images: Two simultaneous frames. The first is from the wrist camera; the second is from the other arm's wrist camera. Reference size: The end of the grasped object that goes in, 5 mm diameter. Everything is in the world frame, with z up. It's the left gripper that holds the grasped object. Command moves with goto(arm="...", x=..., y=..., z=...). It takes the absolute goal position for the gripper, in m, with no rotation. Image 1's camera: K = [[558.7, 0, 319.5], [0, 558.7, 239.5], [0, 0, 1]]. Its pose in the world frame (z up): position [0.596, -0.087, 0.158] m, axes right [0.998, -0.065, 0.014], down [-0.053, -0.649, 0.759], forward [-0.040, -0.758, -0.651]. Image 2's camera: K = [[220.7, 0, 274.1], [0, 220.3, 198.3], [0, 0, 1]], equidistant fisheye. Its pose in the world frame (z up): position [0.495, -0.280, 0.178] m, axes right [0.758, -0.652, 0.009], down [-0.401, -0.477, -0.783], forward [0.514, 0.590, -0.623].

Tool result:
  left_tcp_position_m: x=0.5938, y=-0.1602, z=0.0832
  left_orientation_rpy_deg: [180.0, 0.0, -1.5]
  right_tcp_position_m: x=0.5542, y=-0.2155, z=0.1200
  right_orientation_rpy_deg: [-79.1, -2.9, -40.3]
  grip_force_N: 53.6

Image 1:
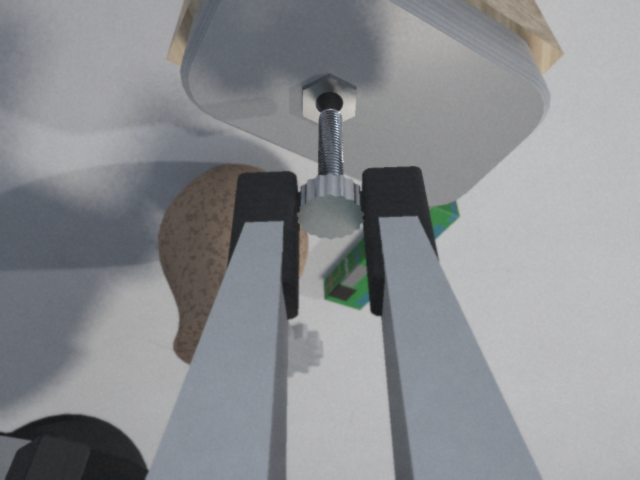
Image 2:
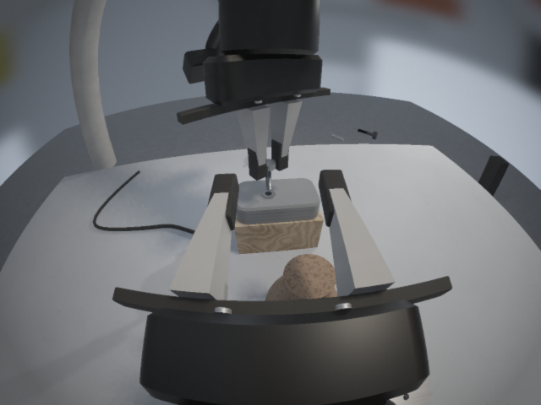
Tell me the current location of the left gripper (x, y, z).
x=0.5938, y=-0.1602, z=0.0832
